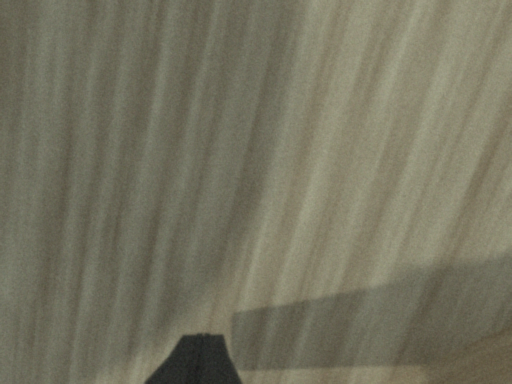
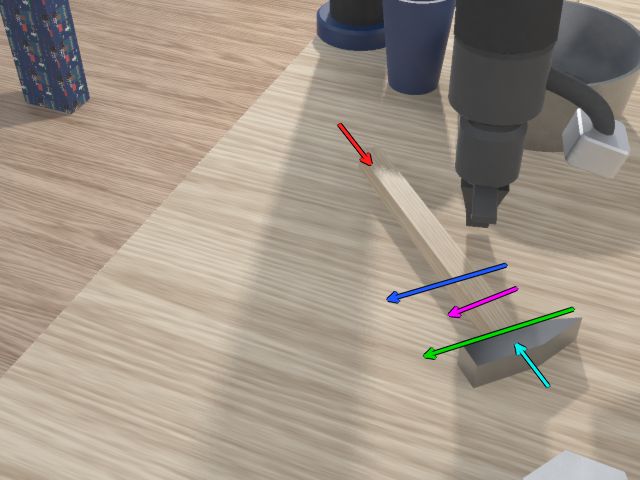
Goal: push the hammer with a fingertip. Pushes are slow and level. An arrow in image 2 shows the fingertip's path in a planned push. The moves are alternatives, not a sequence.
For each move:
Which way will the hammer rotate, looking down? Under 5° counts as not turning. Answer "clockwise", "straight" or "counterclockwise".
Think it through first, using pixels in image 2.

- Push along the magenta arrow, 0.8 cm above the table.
Center of mass: [498, 330]
Path: [516, 288] to [450, 314]
Looking along the push, its line passes 2.7 cm right of the center of mass.
Pushing on the right turns it counterclockwise.
Answer: counterclockwise

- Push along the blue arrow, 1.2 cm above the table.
Center of mass: [498, 330]
Path: [505, 265] to [389, 299]
Looking along the push, its line passes 5.0 cm right of the center of mass.
Pushing on the right turns it counterclockwise.
Answer: counterclockwise
